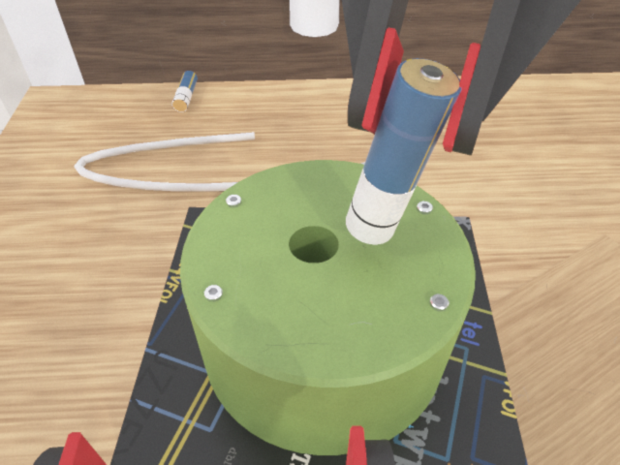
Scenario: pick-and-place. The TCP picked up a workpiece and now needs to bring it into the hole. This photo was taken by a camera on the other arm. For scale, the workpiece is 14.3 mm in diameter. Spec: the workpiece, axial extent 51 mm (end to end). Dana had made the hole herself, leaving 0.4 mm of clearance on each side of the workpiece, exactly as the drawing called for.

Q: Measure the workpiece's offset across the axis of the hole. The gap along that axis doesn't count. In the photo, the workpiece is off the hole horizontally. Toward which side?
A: The right side
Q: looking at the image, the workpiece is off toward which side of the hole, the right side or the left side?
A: the right side
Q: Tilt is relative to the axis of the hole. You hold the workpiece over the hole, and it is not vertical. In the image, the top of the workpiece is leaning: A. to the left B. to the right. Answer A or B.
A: B
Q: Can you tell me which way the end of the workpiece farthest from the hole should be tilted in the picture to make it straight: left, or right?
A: Left
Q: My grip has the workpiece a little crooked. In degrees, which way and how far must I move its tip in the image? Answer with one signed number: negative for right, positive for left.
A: -10°
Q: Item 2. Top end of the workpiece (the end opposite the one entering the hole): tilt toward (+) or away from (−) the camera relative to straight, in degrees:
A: 3°
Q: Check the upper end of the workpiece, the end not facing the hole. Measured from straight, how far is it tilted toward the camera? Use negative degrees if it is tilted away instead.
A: 3°
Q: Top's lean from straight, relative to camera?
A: 3° toward the camera.
